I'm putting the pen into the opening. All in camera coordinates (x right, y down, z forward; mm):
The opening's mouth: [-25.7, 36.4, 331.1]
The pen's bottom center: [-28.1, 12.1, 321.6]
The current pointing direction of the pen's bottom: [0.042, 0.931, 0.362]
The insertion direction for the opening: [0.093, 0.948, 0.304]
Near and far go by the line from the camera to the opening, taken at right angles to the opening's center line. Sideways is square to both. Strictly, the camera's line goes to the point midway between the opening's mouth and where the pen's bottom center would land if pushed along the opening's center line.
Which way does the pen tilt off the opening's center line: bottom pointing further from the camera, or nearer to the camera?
Further

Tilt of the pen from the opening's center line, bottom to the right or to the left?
Left

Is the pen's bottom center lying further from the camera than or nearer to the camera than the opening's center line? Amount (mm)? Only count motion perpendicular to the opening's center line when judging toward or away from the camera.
1.6 mm nearer
